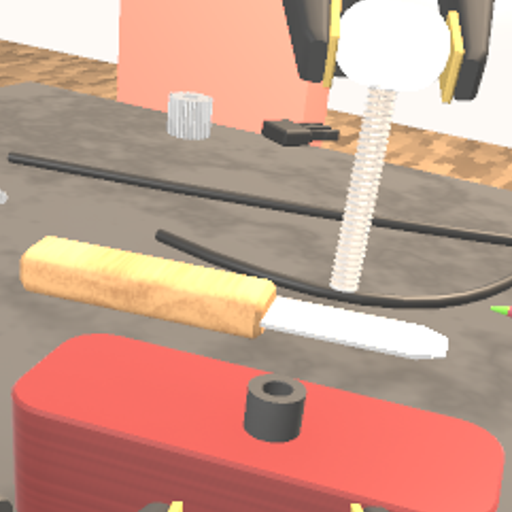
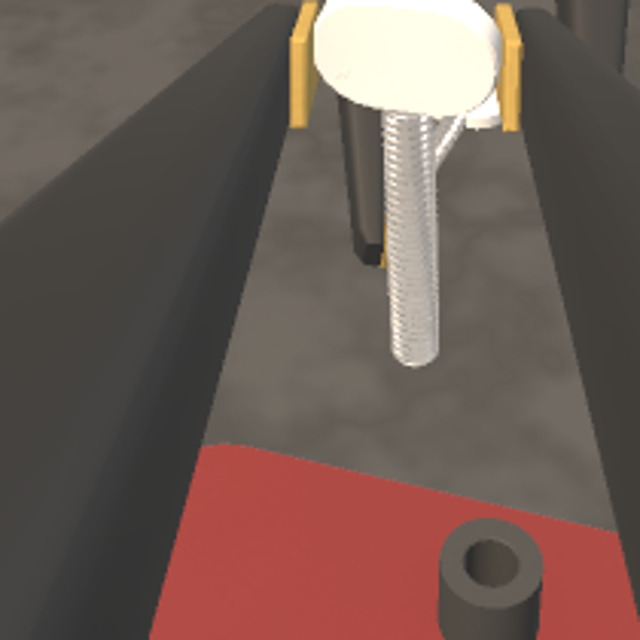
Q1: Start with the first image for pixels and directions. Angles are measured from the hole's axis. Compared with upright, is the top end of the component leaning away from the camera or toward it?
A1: away

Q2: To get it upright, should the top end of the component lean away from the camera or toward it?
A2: toward

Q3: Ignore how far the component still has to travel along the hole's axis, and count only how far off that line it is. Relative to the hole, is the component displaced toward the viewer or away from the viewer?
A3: Toward the viewer

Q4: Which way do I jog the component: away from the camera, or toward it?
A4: away

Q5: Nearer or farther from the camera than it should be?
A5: nearer

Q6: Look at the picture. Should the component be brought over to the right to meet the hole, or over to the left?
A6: left

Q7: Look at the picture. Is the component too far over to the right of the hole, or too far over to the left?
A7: right

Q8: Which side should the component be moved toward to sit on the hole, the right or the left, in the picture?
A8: left

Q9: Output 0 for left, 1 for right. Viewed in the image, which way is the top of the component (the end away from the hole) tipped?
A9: 1

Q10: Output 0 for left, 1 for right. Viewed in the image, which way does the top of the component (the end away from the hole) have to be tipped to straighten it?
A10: 0
